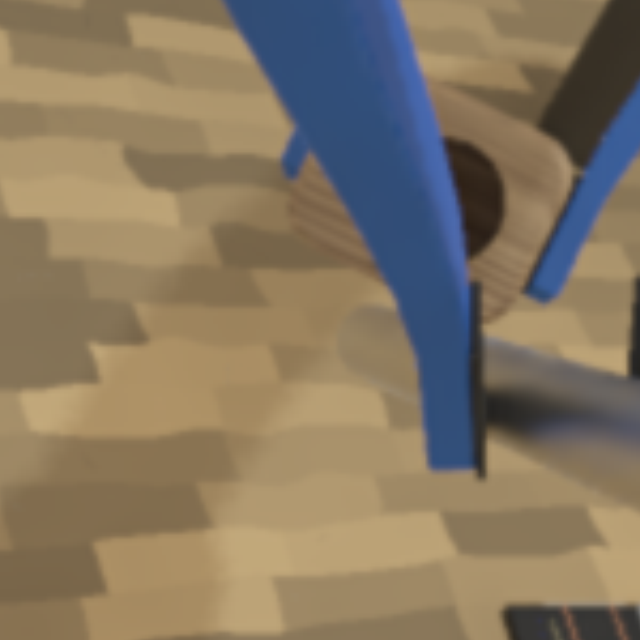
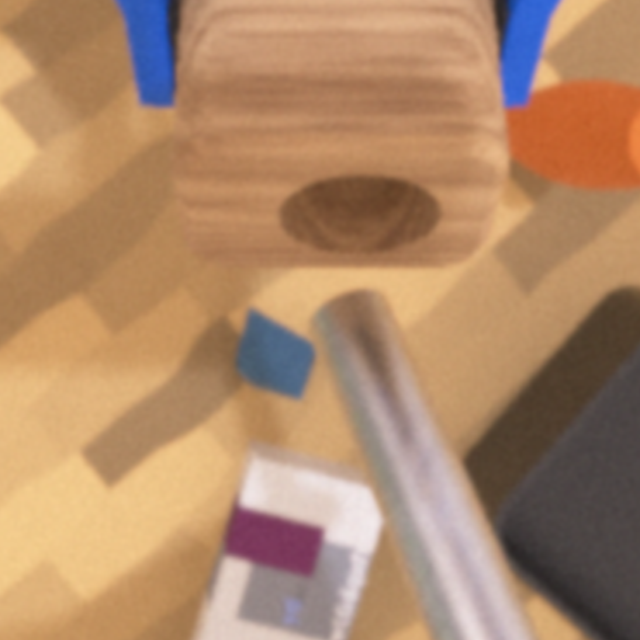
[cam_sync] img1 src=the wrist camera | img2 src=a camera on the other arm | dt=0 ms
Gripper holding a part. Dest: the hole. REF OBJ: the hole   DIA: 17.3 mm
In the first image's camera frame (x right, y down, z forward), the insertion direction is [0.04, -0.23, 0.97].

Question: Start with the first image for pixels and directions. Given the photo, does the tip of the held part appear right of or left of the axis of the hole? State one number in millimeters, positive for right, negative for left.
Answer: -9.6

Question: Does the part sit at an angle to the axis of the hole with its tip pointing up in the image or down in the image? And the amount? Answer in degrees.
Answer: 0°

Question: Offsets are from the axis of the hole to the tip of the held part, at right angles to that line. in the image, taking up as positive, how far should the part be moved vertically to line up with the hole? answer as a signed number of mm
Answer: +18.7 mm

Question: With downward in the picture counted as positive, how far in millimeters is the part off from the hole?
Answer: +18.7 mm
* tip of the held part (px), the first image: [372, 341]
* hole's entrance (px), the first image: [442, 202]
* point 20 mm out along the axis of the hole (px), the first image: [432, 203]
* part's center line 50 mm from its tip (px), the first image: [486, 385]
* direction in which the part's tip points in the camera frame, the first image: [-0.30, -0.22, 0.93]
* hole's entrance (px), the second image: [359, 216]
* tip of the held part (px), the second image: [348, 315]
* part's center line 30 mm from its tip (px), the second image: [444, 545]
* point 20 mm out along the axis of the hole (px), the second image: [365, 397]
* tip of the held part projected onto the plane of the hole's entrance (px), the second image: [347, 300]
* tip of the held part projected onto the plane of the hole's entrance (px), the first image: [374, 340]

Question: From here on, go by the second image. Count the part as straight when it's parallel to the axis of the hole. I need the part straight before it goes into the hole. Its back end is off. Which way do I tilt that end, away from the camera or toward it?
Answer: Away from the camera.
